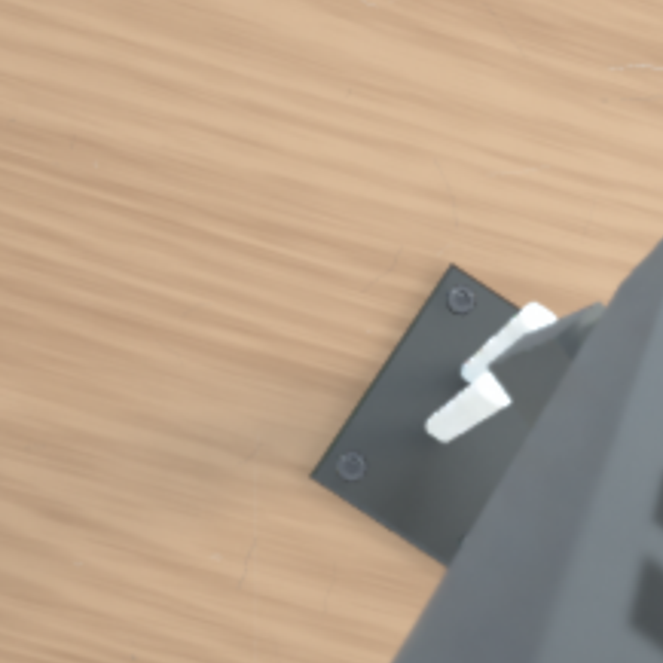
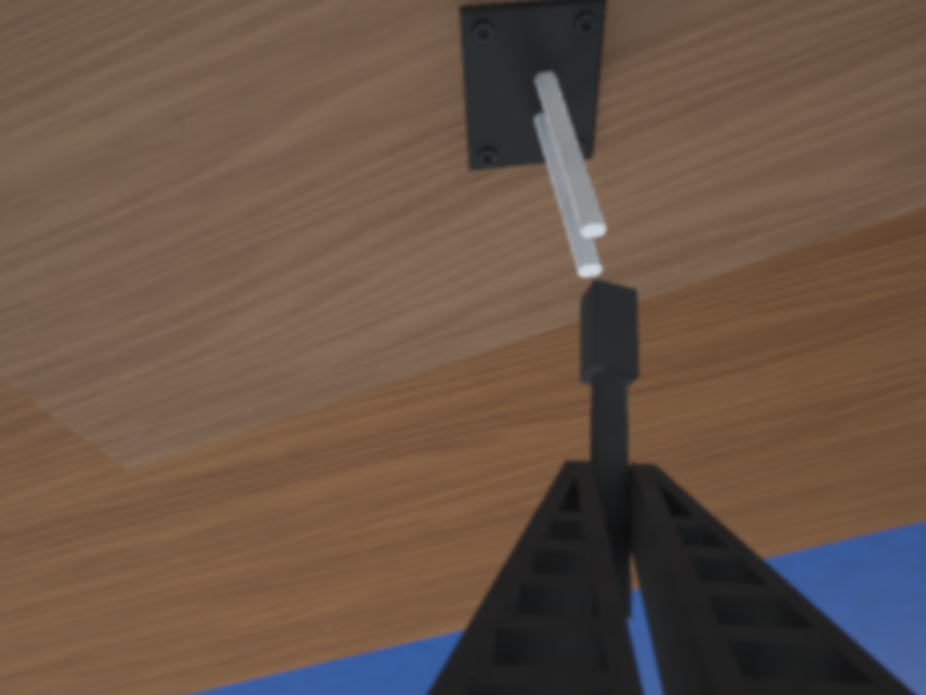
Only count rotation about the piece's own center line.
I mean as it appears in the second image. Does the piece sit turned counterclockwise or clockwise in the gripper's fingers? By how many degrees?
clockwise, 18 degrees
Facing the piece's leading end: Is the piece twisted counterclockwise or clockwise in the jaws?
counterclockwise
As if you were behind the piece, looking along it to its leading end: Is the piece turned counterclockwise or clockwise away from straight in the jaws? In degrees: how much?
clockwise, 18 degrees
